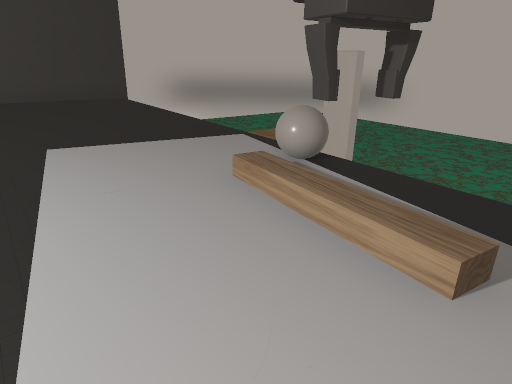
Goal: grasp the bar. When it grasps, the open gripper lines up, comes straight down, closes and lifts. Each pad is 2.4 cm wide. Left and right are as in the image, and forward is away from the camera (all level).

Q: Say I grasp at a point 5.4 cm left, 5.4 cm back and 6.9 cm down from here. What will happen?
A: It's held firmly, and lifts cleanly.
